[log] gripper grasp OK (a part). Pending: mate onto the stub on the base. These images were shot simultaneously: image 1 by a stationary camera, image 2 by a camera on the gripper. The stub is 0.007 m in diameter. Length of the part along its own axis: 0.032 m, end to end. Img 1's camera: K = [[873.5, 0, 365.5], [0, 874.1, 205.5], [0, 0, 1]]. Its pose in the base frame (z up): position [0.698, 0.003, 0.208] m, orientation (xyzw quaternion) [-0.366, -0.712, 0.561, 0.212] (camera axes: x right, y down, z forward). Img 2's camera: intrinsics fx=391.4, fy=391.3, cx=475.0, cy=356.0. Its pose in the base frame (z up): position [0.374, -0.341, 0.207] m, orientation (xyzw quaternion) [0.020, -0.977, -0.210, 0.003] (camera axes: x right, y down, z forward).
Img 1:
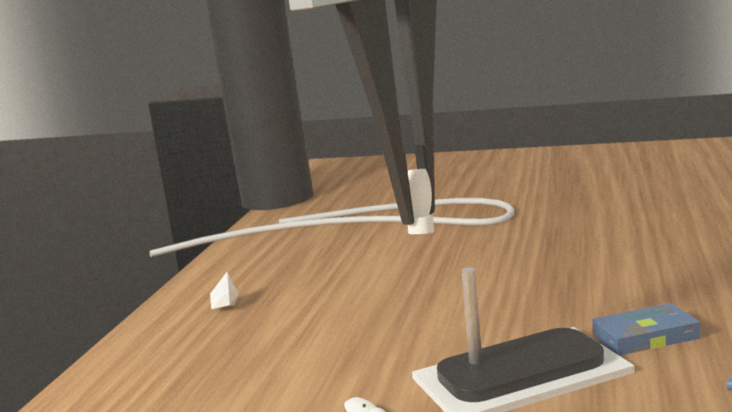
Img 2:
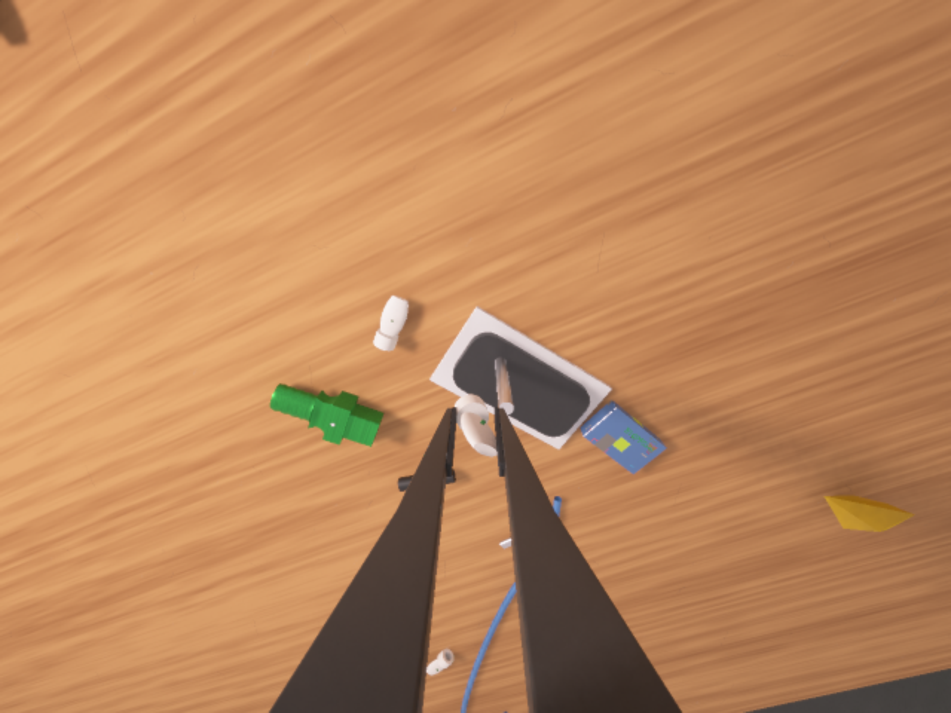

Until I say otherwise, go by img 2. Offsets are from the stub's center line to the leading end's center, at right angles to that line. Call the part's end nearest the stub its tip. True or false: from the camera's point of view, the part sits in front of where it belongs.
True
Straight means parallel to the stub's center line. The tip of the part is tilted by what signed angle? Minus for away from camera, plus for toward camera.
-5.2°
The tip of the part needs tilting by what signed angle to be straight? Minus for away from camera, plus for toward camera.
+5.2°
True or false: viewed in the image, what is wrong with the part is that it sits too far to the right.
False
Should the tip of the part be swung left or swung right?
It should be swung right.
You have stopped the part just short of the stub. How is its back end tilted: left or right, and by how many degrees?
Right, 11.2°
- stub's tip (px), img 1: [468, 269]
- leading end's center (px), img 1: [421, 232]
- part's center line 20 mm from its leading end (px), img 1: [418, 192]
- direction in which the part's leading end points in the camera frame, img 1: [0.07, 0.99, 0.07]
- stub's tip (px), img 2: [506, 408]
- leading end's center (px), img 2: [469, 408]
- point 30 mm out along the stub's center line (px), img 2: [511, 447]
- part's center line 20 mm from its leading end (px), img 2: [478, 432]
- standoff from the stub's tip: 24.0 mm
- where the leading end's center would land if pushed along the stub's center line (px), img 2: [470, 381]
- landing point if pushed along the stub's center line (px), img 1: [425, 277]
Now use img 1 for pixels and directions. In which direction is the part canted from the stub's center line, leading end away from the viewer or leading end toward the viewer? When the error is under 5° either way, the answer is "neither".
toward
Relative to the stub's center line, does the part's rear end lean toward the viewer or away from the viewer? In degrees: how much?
away, 12.2°
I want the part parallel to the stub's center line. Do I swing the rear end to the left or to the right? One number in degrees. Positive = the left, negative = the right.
+1.4
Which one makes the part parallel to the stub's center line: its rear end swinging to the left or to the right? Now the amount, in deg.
left, 1.4°
